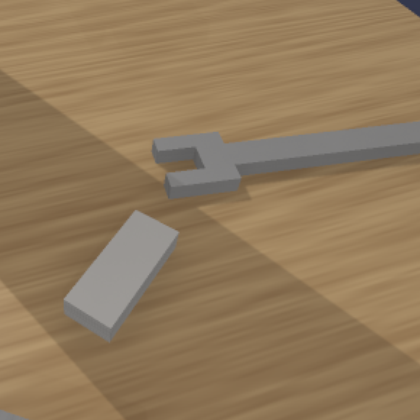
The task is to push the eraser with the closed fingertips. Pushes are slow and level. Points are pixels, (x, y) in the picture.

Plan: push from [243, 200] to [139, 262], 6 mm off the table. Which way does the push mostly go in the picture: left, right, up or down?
left

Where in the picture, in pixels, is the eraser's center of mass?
[123, 271]

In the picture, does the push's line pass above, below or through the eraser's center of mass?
Through it

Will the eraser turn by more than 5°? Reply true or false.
false
